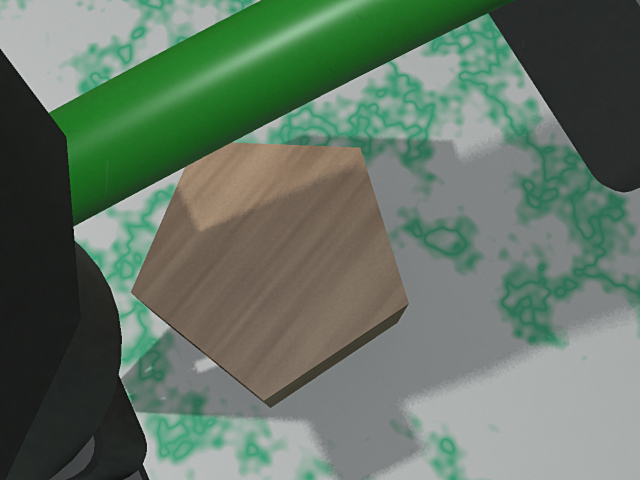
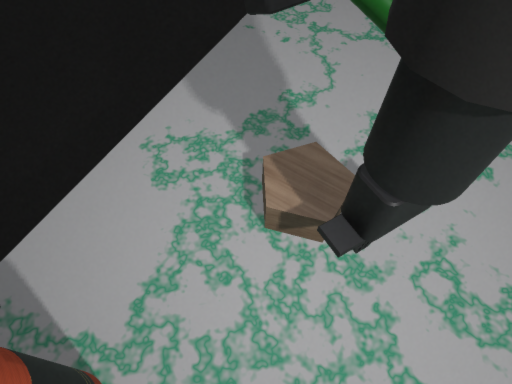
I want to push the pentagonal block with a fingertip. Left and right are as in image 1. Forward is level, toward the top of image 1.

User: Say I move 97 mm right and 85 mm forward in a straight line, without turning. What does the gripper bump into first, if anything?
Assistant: The pentagonal block
